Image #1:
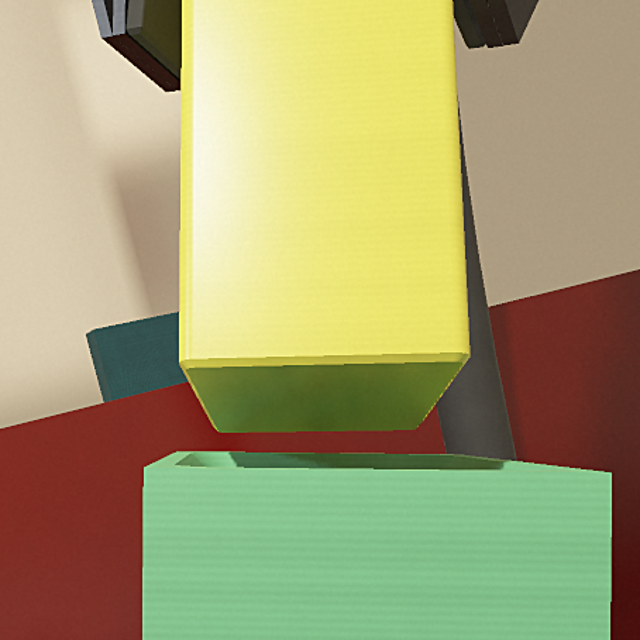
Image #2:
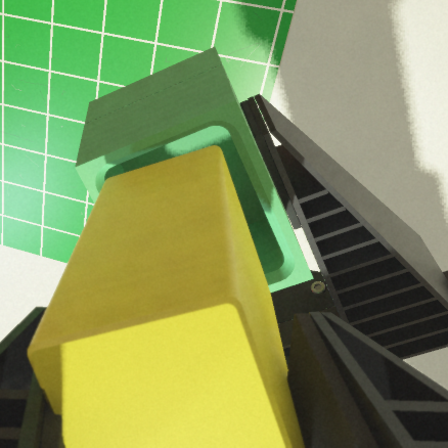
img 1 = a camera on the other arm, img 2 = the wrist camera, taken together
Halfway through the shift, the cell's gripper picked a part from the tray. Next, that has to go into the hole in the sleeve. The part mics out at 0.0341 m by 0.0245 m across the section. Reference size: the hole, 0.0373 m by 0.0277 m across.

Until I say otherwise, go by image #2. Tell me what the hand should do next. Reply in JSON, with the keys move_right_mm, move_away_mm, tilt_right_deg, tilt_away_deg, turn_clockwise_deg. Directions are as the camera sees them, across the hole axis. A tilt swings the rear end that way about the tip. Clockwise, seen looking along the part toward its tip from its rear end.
{"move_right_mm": 2.2, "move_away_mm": 0.3, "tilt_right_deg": 3, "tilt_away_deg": 10, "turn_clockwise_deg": -5}
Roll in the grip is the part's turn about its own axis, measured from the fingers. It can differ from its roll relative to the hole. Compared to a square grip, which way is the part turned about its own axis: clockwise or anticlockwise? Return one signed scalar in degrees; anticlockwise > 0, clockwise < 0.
21
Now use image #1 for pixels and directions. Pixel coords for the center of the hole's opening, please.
x=339, y=459
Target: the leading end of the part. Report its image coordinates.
x=318, y=403
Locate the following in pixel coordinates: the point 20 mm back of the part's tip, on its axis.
x=315, y=218
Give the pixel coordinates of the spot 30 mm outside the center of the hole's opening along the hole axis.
x=342, y=161
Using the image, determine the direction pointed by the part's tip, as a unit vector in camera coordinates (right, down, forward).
[-0.01, 0.98, -0.17]
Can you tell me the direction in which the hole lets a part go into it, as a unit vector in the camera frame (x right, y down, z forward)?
[-0.01, 1.00, 0.00]
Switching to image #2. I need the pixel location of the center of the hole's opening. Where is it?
x=196, y=223
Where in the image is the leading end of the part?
x=187, y=237
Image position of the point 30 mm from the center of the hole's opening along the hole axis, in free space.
x=209, y=313
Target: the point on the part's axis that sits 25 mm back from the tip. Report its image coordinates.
x=184, y=294
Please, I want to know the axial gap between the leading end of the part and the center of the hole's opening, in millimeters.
5.6 mm
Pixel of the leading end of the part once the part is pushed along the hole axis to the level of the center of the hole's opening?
x=185, y=223
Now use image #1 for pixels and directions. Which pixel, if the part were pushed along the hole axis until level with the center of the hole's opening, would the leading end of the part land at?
x=317, y=458
